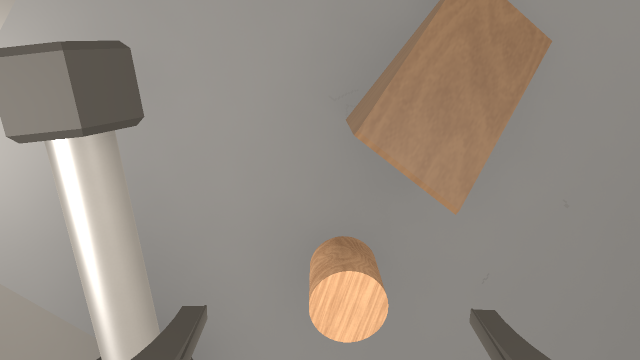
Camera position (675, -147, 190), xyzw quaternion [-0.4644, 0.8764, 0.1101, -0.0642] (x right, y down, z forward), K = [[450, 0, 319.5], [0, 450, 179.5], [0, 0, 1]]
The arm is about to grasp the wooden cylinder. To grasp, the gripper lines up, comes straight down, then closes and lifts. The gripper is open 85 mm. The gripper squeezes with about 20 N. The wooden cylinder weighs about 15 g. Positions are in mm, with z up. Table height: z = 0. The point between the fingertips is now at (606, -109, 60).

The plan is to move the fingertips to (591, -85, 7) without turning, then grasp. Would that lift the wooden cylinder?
No

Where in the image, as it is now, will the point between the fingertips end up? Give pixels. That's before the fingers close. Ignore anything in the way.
(306, 301)

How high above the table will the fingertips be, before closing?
7 mm

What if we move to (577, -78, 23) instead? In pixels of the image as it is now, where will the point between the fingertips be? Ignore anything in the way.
(309, 352)

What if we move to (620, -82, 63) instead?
(241, 327)

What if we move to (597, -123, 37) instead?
(380, 278)

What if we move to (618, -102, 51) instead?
(300, 284)
